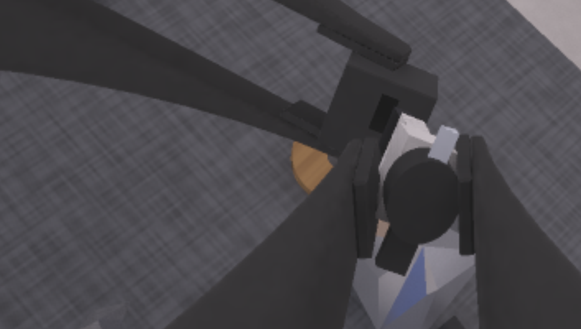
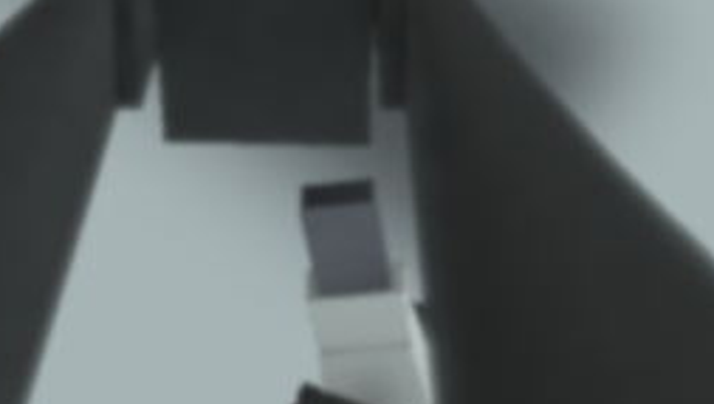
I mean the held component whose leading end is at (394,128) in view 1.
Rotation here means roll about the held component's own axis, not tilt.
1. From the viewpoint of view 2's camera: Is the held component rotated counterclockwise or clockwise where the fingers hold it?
counterclockwise
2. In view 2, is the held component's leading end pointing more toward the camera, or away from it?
toward
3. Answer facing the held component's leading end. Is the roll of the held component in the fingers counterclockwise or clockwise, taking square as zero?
counterclockwise
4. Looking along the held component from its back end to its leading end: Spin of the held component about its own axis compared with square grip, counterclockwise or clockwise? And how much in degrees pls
clockwise, 25 degrees
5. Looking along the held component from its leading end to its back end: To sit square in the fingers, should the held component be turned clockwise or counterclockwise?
clockwise
